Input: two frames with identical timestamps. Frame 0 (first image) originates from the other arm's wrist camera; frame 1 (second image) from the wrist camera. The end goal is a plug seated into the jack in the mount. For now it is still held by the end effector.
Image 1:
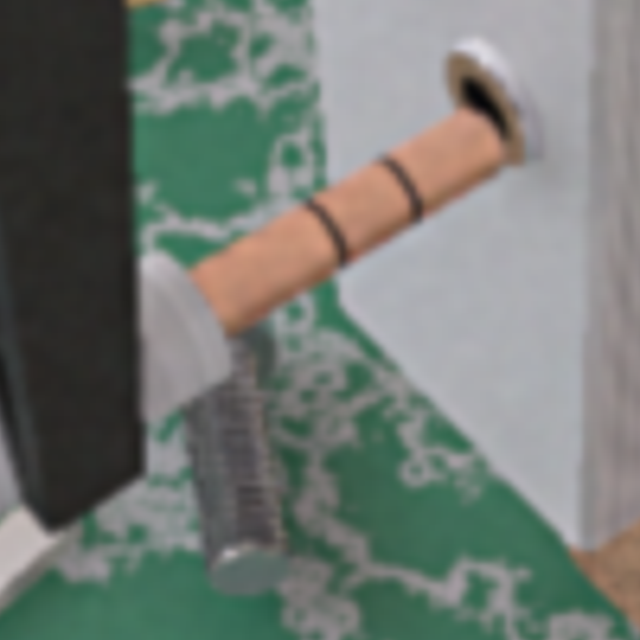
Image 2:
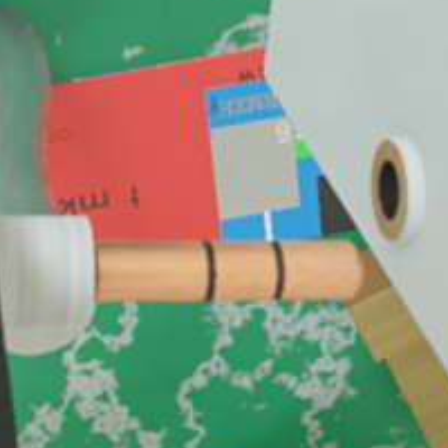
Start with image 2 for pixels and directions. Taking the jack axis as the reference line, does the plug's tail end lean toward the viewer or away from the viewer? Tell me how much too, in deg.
toward, 1°
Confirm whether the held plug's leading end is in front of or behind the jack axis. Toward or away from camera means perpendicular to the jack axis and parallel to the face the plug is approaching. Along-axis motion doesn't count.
in front
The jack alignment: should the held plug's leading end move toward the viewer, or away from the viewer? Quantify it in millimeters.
away, 1.7 mm
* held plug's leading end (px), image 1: x=487, y=137
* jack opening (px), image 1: x=484, y=109
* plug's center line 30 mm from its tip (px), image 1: x=190, y=315
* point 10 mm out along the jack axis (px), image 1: x=393, y=166
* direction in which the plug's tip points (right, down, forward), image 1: [0.81, -0.51, 0.29]
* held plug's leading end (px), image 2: x=356, y=269
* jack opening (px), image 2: x=389, y=190
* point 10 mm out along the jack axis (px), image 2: x=303, y=190
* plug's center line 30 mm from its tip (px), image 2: x=85, y=271
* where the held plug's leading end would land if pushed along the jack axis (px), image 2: x=398, y=269
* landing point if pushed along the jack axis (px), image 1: x=532, y=109
